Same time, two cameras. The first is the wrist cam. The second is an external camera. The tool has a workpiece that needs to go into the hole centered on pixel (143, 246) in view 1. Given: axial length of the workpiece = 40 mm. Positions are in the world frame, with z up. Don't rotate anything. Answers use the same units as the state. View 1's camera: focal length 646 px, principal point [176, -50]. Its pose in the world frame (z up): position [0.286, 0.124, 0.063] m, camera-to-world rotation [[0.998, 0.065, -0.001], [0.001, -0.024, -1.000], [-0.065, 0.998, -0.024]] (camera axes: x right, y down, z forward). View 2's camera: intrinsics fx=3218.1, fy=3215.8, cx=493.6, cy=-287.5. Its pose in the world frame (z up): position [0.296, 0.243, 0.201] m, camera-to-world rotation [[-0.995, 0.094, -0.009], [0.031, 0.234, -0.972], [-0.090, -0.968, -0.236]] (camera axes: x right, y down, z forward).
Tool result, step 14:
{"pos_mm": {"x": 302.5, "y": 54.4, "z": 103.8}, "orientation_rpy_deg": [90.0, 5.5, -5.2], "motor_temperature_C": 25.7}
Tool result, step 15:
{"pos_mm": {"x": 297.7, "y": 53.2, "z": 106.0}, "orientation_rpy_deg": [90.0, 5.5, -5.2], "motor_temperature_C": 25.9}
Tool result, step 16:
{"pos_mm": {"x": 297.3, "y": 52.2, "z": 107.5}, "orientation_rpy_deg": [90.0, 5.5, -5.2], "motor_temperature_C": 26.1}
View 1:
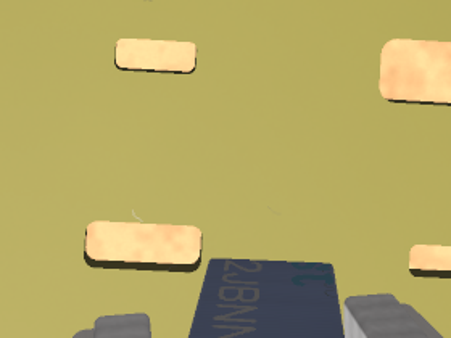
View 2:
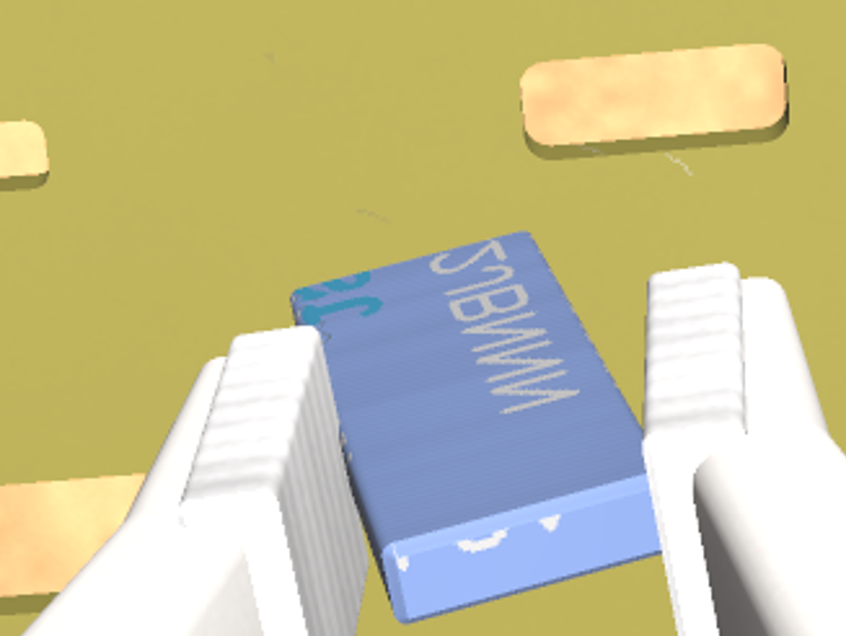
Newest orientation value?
[90.0, 5.5, -5.2]
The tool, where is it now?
{"x": 297.3, "y": 52.2, "z": 107.5}
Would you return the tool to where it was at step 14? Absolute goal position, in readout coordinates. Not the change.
{"x": 302.5, "y": 54.4, "z": 103.8}
